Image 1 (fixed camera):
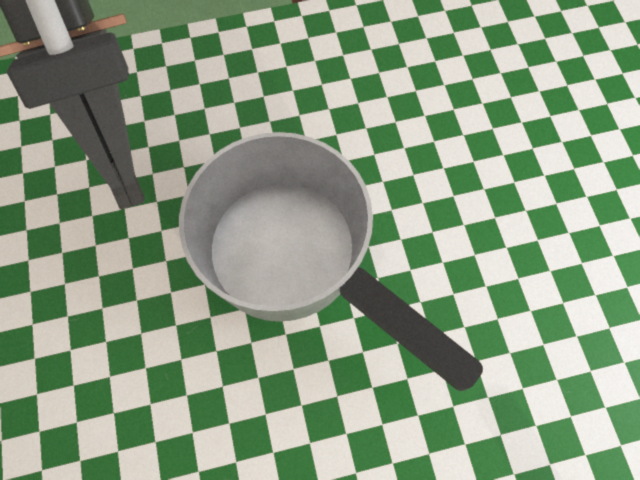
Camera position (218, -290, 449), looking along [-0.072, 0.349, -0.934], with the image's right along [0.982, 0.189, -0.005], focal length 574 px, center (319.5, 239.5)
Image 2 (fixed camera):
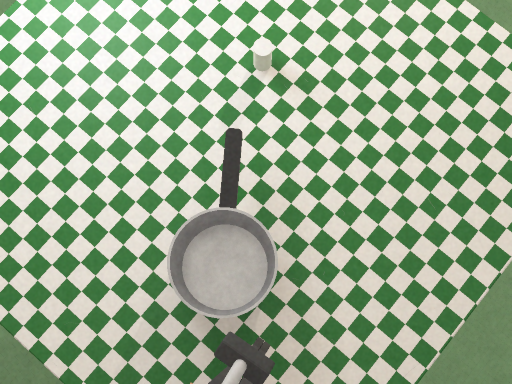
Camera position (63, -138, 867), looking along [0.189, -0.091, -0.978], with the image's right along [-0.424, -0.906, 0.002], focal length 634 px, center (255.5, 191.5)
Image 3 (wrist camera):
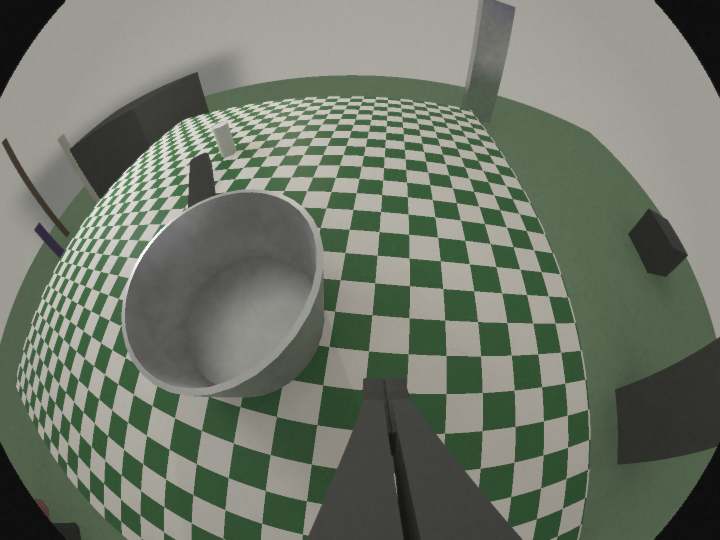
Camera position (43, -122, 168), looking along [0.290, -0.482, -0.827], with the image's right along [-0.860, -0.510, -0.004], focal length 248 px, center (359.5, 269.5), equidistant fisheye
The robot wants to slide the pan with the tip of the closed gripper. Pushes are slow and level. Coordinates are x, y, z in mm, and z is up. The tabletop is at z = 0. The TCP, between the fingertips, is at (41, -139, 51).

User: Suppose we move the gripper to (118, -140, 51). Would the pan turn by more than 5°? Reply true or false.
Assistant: false

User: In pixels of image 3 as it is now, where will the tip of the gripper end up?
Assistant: (259, 309)

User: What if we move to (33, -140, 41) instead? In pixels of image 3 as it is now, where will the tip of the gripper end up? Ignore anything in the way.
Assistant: (396, 397)

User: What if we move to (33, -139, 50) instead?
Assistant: (397, 396)

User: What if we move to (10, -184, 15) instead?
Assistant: (452, 354)

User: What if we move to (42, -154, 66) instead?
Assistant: (400, 353)
